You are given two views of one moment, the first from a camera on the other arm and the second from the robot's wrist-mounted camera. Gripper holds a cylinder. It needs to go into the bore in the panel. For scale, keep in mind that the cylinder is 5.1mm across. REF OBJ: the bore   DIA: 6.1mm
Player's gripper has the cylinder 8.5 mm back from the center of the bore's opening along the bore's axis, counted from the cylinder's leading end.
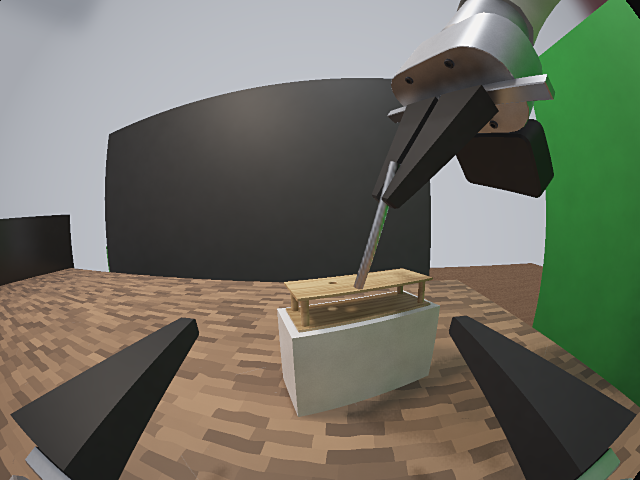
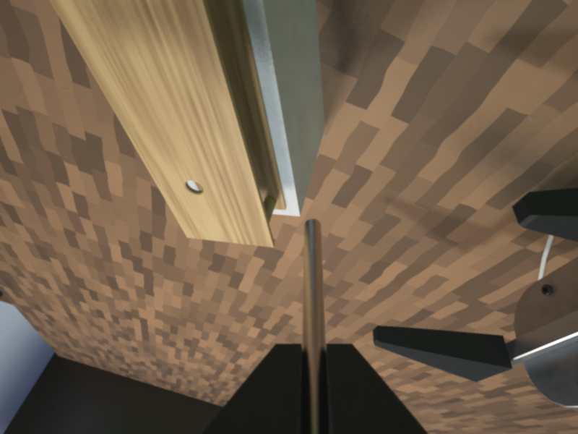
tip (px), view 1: (358, 287)
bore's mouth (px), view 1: (332, 282)
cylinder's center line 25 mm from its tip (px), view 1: (373, 240)
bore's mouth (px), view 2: (194, 187)
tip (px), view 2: (312, 225)
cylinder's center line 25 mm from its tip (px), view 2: (313, 288)
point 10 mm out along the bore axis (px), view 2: (181, 210)
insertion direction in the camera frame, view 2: [0.22, -0.76, 0.61]
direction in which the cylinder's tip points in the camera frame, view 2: [0.03, -0.61, 0.79]
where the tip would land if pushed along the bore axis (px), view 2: (317, 204)
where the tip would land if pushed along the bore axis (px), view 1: (357, 303)

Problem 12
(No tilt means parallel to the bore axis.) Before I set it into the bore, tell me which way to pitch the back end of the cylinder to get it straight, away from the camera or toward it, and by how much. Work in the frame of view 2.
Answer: Away from the camera by 17°

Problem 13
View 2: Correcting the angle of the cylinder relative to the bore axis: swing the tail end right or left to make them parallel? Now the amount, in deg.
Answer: 5 deg left

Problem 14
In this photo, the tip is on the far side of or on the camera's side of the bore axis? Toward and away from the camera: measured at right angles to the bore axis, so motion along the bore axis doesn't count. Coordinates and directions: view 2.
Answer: camera's side

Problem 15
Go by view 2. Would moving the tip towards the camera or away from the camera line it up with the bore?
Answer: away

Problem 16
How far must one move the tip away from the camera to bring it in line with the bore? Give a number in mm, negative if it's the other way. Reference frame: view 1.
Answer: 39.7

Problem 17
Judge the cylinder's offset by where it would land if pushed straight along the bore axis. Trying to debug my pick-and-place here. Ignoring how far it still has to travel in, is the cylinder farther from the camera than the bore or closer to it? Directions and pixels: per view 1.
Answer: Closer
